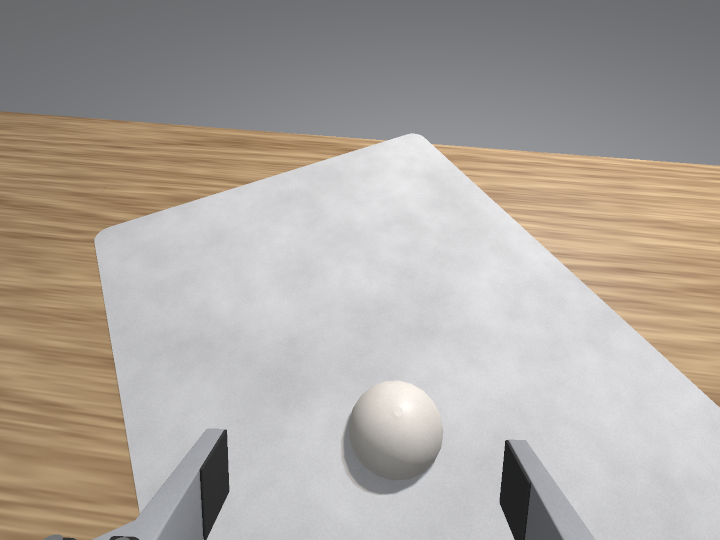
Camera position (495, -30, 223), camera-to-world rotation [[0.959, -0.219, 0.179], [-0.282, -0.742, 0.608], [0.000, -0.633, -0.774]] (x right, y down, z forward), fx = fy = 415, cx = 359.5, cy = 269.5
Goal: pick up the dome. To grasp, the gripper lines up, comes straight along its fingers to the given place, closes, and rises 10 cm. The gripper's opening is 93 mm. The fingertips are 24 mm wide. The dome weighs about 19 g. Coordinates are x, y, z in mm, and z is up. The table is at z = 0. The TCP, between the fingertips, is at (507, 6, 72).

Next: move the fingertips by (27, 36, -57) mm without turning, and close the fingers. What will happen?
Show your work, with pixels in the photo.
Open fingertips: (302, 404) and (485, 411)
Their height above the table: 15 mm
Way in: clear.
The fingers overlap it by 19 mm from their tips.
Width at the pads: 47 mm
Once gripped, the pads press on it about 15° from head-on.
Weight: about 19 g
Center of mass: (396, 422)
The pads can hold that.
Answer: It's held firmly, and lifts cleanly.
